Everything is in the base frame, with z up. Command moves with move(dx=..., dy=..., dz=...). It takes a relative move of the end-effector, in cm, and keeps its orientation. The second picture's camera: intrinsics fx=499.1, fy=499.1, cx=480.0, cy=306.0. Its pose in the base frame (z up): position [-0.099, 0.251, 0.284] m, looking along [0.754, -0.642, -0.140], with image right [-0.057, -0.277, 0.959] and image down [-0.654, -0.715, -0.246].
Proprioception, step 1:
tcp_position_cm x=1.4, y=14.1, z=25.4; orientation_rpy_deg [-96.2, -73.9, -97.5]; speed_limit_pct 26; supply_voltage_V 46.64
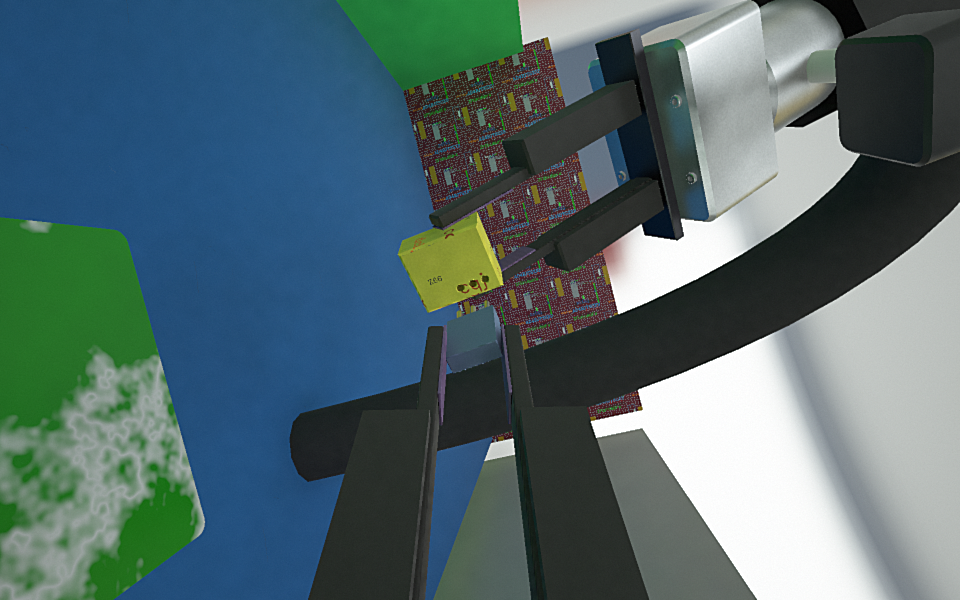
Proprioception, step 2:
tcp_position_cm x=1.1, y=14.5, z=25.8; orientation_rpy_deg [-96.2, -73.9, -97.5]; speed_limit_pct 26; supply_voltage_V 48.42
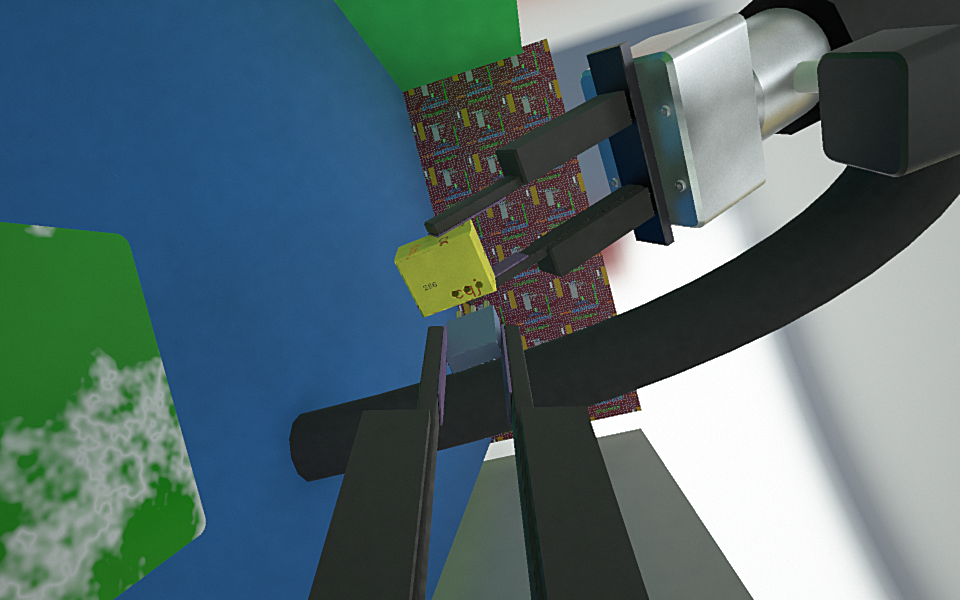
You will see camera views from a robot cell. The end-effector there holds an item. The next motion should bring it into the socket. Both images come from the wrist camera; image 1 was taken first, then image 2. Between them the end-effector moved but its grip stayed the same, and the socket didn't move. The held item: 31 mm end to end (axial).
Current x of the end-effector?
1.1
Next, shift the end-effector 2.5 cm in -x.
move(dx=-2.5, dy=0.0, dz=0.0)
